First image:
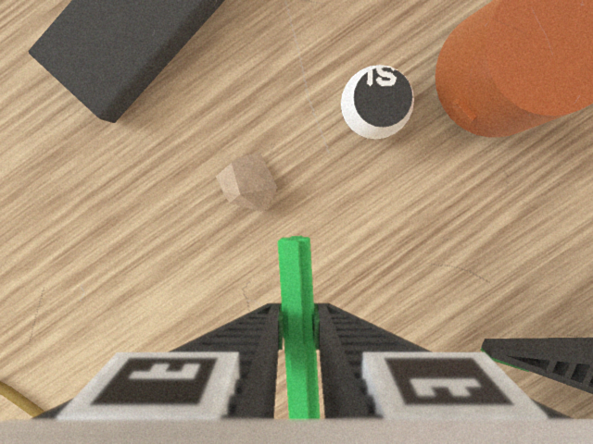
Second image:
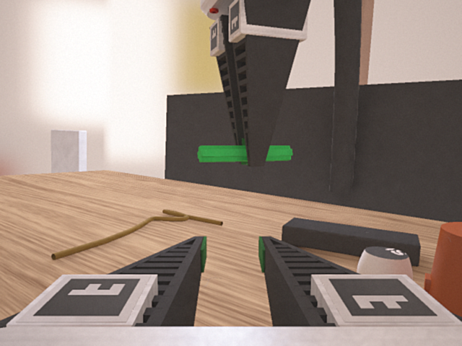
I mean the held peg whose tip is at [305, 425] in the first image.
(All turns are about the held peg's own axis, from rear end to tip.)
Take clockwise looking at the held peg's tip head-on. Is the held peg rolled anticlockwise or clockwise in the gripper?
Anticlockwise
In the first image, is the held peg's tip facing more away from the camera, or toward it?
Away
